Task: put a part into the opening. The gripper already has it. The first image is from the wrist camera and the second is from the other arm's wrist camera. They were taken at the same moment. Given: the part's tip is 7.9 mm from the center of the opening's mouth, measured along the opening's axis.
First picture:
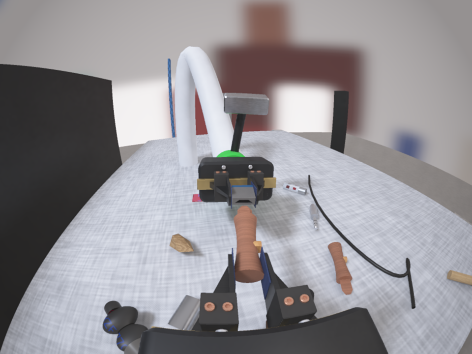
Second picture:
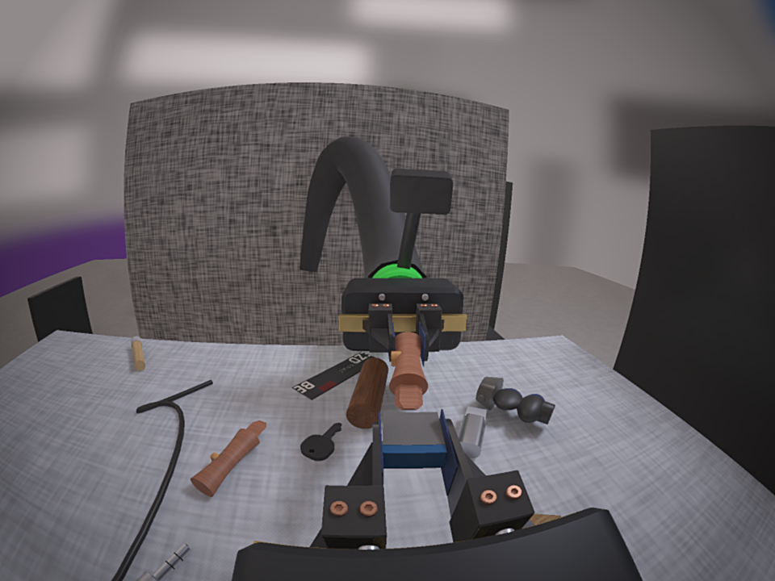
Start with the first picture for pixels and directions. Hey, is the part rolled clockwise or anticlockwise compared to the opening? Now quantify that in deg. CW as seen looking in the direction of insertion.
1° clockwise

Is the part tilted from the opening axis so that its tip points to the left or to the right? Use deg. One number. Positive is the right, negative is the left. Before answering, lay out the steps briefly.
Tip at (244, 206)
50 mm back along its center line: (246, 244)
If it were straight, that would be at (249, 244)
The difference has a component of 3.2 px to the left
At about 1.39 px/mm, that's 3.2 / 1.39 = 2.3 mm
Its rear end leans asin(2.3 / 50) = 3° that way, so its tip points to the right
Answer: 3
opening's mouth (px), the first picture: (243, 201)
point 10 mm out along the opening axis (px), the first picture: (244, 207)
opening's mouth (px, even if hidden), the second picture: (410, 419)
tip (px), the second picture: (409, 409)
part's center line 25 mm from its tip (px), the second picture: (408, 381)
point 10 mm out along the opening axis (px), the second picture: (408, 406)
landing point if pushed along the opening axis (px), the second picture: (410, 419)
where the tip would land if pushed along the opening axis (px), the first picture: (243, 201)
